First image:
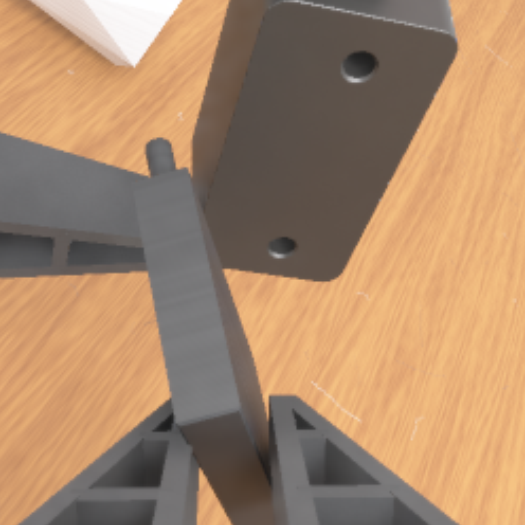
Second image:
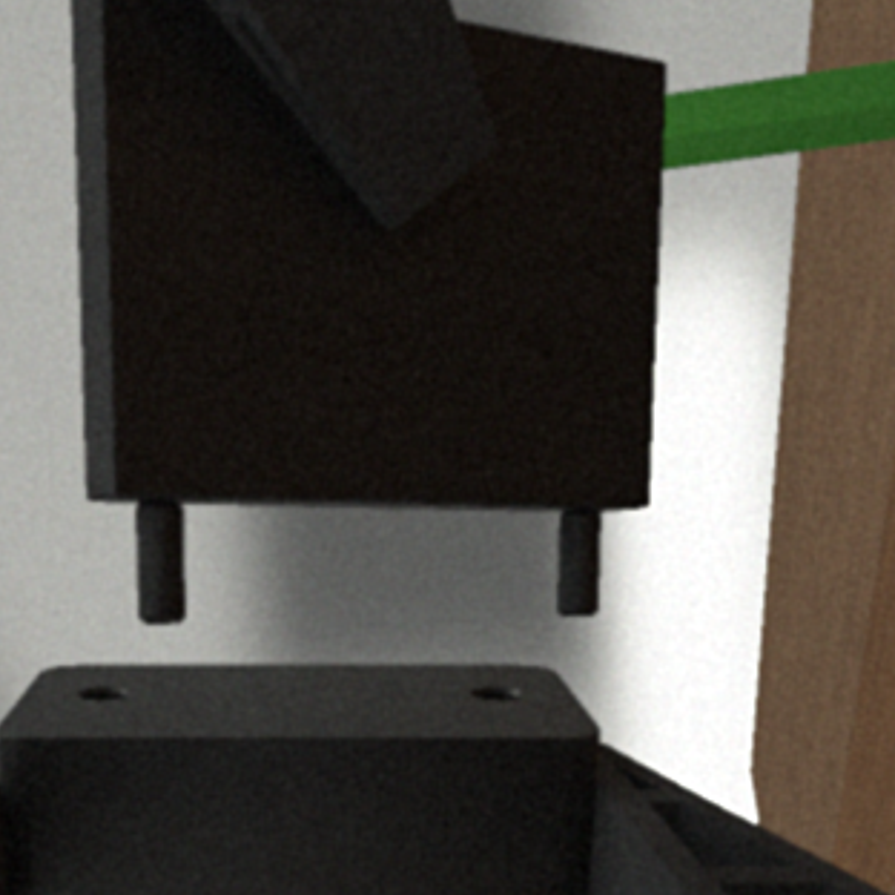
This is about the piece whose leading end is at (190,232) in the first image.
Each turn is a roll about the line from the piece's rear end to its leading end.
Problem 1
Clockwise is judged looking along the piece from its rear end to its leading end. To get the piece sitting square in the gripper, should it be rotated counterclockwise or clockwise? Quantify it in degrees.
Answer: clockwise, 11 degrees
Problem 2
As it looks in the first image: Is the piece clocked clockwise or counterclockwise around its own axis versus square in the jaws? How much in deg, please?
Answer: counterclockwise, 11 degrees
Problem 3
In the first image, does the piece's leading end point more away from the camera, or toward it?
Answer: away
